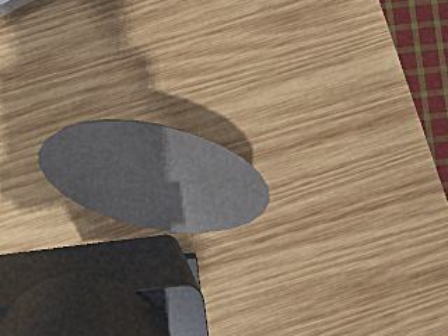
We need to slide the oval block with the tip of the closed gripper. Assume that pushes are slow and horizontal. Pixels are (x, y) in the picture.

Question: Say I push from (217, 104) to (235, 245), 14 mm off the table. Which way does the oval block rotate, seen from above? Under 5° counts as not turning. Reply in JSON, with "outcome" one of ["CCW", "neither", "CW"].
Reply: {"outcome": "CW"}
